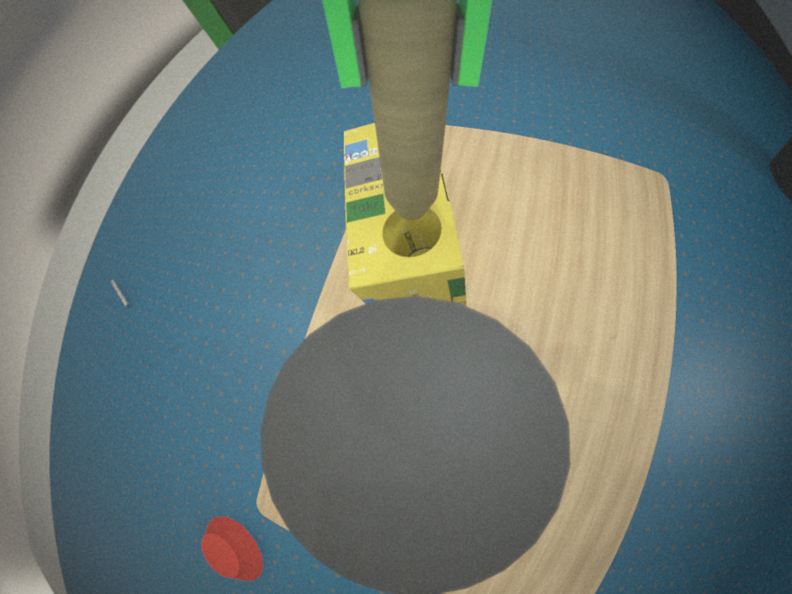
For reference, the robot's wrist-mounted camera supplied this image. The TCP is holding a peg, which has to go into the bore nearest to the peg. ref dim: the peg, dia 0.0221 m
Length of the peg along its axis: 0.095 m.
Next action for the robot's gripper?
Tilt the peg's upper end 10 degrees left and 3 degrees away from the camera, pivoting on its leading end. Shift the peg 3 mm left and 10 mm toward the camera. Then push it straight in.
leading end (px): (411, 207)
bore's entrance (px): (411, 229)
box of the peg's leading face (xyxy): [396, 195, 426, 220]
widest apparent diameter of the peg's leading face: 30 px
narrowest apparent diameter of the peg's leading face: 25 px
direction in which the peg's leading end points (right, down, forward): [0.04, 0.30, 0.95]
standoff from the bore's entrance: 2 mm
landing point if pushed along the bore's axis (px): (412, 210)
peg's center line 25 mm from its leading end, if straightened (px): (399, 172)
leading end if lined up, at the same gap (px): (410, 227)
